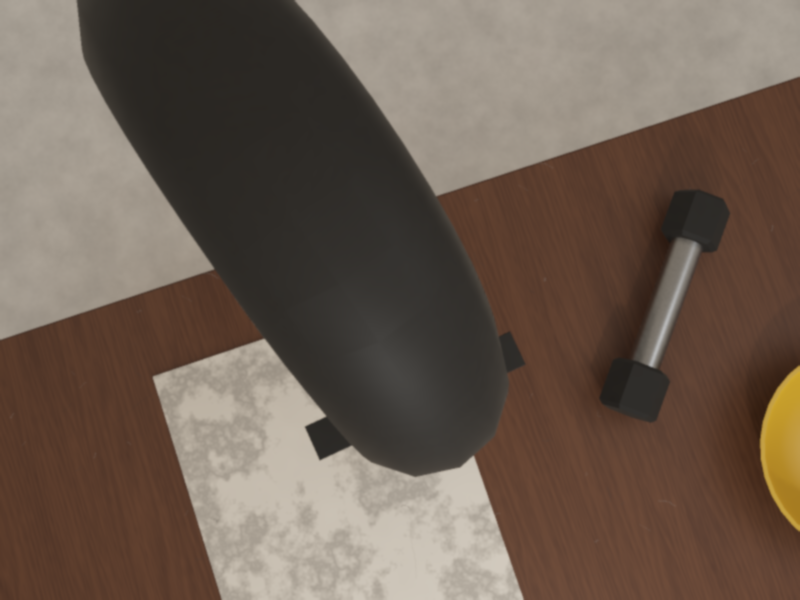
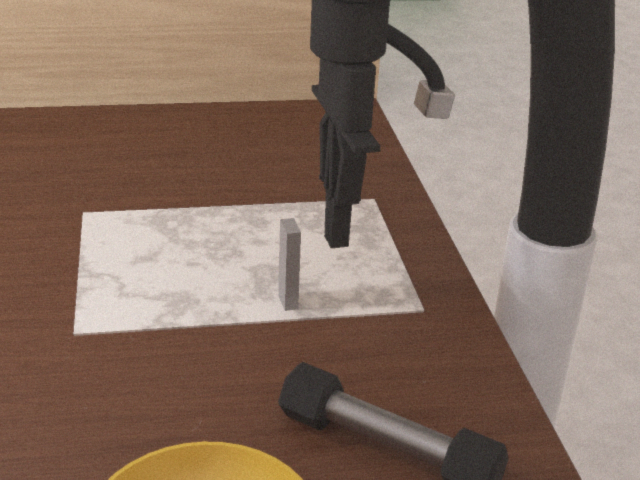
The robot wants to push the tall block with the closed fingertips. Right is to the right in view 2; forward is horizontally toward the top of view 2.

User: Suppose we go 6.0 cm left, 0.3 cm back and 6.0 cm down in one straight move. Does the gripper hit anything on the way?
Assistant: Yes.
